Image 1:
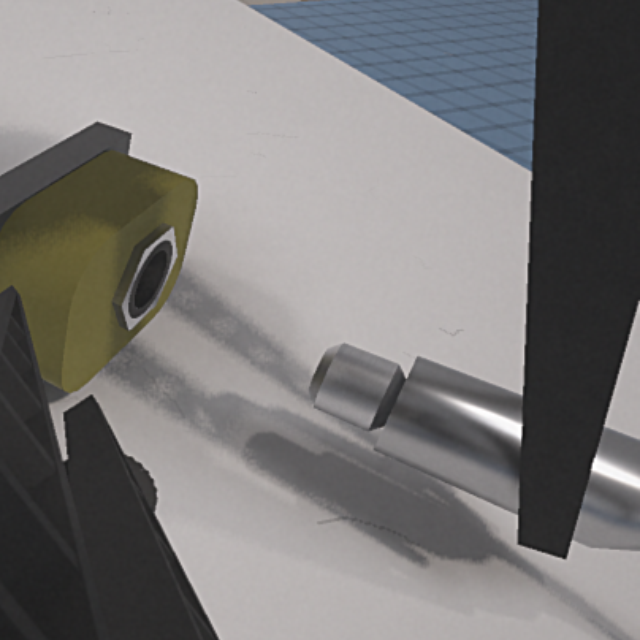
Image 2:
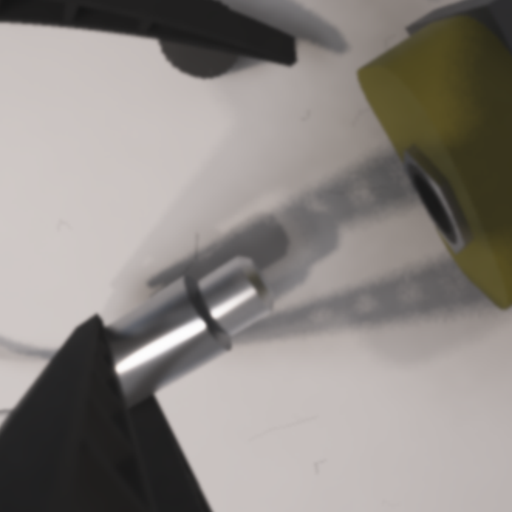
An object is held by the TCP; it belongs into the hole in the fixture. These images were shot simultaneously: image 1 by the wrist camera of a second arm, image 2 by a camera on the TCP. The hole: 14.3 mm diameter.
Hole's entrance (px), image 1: (150, 279)
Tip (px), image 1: (318, 370)
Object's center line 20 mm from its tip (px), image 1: (431, 417)
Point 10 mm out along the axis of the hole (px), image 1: (191, 297)
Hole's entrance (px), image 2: (432, 203)
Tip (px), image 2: (263, 278)
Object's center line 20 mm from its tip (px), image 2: (185, 326)
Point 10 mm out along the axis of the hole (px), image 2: (394, 227)
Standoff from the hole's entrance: 40 mm
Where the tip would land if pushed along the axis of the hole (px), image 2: (421, 180)
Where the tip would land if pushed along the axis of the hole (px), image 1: (138, 288)
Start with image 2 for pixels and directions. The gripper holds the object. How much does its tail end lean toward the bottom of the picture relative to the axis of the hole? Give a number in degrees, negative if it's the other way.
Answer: 1
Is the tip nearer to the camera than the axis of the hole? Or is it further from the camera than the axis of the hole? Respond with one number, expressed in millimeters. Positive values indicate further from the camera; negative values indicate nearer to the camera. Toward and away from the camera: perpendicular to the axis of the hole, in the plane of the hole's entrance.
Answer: -3
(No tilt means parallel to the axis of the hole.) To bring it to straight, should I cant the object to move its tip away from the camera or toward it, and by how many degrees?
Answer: Tip toward the camera, 2°
